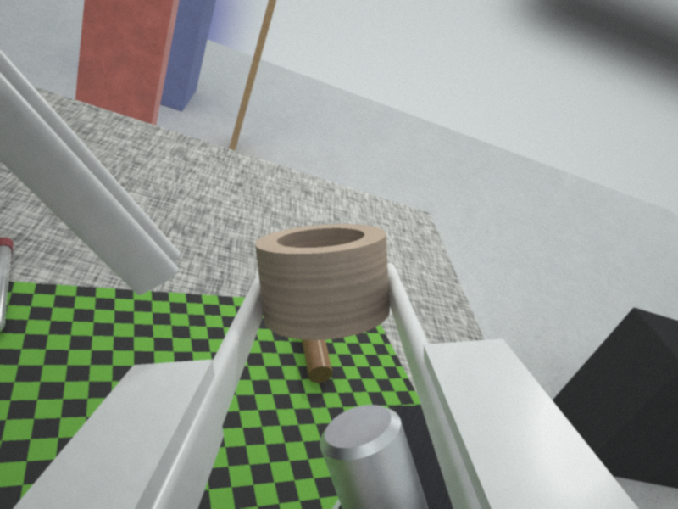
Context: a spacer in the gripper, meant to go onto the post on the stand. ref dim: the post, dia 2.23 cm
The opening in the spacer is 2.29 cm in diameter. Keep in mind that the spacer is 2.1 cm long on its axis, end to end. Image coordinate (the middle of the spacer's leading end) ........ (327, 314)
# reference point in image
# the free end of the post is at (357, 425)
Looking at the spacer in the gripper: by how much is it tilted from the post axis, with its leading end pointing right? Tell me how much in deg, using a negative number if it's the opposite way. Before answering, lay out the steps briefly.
Leading end at (327, 314)
20 mm back along its center line: (321, 242)
If it were straight, that would be at (304, 245)
The difference has a component of 17.1 px right
At about 3.84 px/mm, that's 17.1 / 3.84 = 4.5 mm
Its rear end leans asin(4.5 / 20) = 13° that way, so its leading end points left
=> -13

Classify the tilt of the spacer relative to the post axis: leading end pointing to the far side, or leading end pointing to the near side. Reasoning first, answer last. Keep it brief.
If it were straight, the spacer would be seen about 71° from end-on
It's seen about 69° from end-on
Its rear end leans 71 - 69 = 2° to the near side, so its leading end points to the far side
=> Far side

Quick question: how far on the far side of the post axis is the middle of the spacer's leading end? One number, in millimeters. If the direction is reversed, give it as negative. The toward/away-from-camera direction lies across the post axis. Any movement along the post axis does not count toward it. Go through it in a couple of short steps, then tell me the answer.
Leading end at (327, 314), post at (357, 425)
Gap along the axis ≈ 28.4 mm
Pushed straight on, it lands at (357, 405)
Its miss has a component of 18.7 px to the far side
Scale that way ≈ 1.93 px/mm
Offset = 18.7 / 1.93 = 9.7 mm
=> +9.7
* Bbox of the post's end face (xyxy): [324, 404, 391, 448]
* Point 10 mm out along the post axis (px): (346, 392)
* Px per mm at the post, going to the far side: 2.1
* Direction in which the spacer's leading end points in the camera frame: [0.07, 0.97, 0.25]
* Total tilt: 13 degrees
